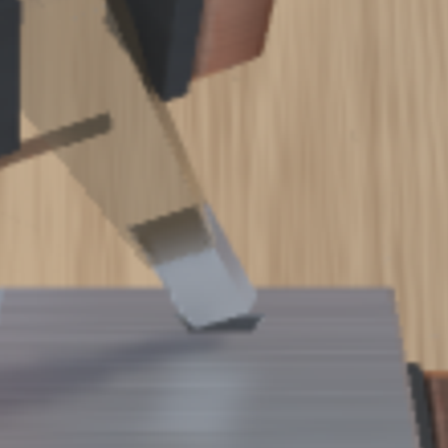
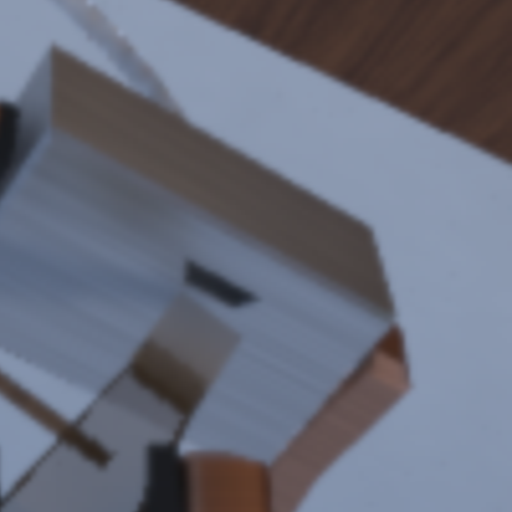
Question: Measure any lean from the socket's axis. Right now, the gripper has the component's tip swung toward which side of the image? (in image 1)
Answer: Right
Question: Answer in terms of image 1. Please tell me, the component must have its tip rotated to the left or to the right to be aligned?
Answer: To the left.
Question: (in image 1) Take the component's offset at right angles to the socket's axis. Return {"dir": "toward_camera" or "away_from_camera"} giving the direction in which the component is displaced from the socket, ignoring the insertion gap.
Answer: {"dir": "toward_camera"}
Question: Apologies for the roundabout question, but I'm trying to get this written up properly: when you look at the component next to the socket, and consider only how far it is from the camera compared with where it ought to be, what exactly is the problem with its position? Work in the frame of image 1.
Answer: It's too close to the camera
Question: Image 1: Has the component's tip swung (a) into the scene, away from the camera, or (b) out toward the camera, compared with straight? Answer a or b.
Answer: a
